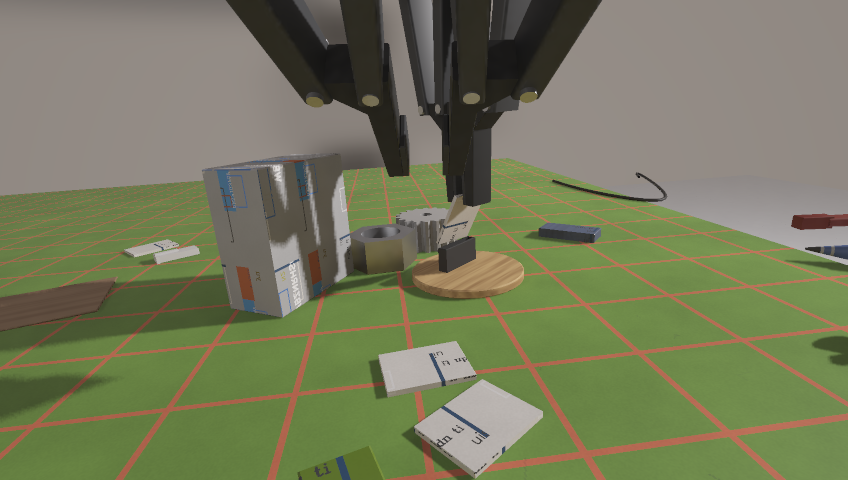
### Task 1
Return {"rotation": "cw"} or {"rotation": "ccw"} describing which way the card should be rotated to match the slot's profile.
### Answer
{"rotation": "ccw"}
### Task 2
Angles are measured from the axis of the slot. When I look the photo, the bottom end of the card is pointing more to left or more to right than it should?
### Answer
left
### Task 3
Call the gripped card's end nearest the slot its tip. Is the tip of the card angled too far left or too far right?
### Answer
Too far left
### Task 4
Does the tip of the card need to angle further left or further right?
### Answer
Further right
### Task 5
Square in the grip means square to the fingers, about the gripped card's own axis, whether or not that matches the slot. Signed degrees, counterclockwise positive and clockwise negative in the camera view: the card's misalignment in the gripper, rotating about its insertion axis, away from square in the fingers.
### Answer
7°
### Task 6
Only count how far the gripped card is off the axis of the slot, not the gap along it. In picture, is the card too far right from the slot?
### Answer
No
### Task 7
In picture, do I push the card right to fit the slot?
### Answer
Yes
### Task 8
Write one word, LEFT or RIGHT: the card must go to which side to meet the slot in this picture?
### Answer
RIGHT
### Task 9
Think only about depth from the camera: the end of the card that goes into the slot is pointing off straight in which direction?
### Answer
Away from the camera
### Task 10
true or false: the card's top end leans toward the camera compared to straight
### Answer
true
